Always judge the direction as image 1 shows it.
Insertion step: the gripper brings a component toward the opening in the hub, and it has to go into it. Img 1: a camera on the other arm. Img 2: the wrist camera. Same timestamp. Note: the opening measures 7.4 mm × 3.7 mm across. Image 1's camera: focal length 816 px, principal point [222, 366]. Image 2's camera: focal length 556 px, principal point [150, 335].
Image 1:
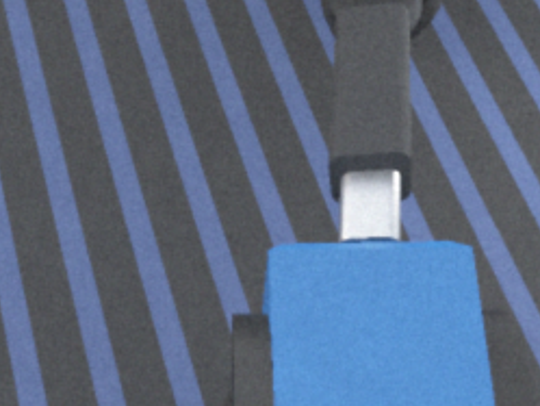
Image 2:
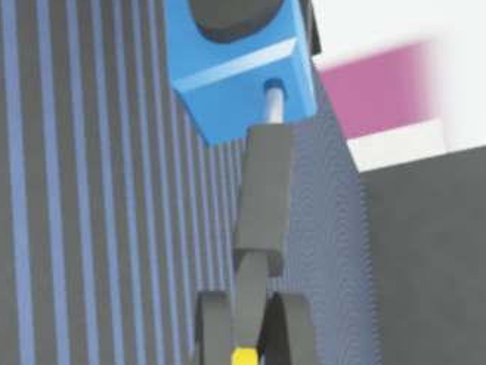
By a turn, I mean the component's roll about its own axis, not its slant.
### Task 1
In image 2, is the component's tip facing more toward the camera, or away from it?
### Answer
Away
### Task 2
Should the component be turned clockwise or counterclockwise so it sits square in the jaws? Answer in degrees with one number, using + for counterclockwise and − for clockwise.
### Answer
13
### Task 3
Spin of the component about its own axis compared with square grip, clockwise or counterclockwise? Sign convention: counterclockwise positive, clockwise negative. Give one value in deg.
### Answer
-13
